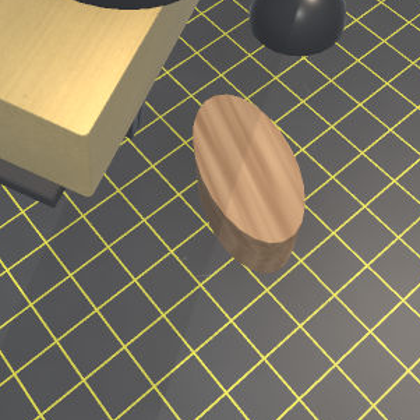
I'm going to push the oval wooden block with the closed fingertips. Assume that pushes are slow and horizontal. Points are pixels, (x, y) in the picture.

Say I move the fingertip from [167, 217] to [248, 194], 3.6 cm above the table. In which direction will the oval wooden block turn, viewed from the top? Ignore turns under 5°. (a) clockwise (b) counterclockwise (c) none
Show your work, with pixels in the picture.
In the picture, it goes mostly right.
The center of mass is at [245, 184]. Projected to the push's height, it's at [246, 168].
The push's line passes below the center of mass.
Pushing right, below the center of mass, turns it counterclockwise.
Answer: b
